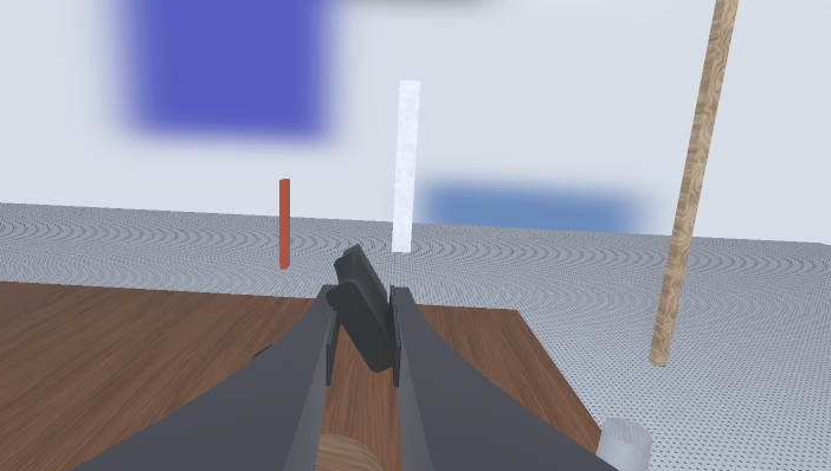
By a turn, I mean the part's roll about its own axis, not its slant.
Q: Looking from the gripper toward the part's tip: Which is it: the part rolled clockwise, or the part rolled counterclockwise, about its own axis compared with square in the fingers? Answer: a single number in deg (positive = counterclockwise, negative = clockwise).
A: 31

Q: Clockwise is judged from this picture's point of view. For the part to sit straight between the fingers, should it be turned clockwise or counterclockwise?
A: Clockwise

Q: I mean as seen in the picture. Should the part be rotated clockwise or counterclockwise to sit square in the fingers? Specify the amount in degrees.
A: 31° clockwise
